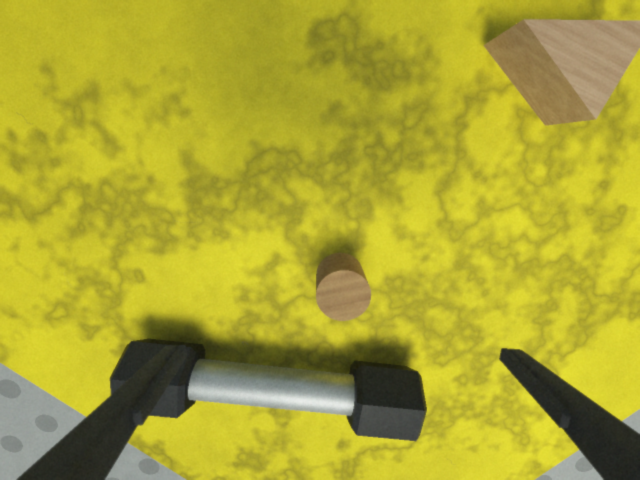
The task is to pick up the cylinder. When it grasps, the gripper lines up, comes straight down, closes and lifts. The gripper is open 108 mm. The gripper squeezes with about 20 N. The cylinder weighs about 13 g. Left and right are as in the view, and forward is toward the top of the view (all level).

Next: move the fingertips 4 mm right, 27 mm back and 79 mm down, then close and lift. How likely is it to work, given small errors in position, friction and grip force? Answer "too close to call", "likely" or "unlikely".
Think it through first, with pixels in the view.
Open fingertips: [250, 309] and [425, 310]
Their height above the table: 14 mm
Way in: clear.
The fingers overlap it by 16 mm from their tips.
They only catch its edge, so the first finger pushes it aside.
Answer: unlikely
